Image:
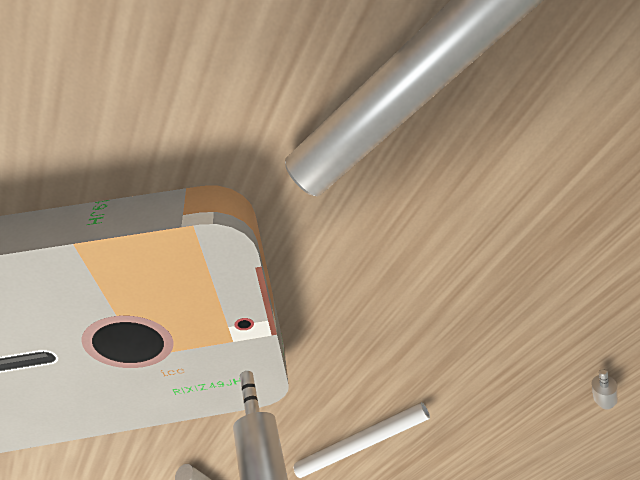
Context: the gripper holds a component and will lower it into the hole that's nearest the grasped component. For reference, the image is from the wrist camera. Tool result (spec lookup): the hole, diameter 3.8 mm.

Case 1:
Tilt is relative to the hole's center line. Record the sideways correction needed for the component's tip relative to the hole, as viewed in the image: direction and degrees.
Right, 6°
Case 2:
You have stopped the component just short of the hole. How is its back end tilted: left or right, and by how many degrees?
Right, 6°
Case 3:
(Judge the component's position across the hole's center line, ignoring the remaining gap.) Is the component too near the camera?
No
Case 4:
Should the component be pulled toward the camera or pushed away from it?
pulled
